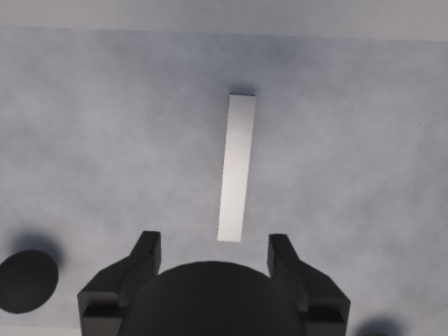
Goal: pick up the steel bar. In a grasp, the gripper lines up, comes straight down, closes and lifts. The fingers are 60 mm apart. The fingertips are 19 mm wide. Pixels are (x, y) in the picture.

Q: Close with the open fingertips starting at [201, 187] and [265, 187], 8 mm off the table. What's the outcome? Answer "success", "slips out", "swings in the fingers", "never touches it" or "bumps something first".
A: success
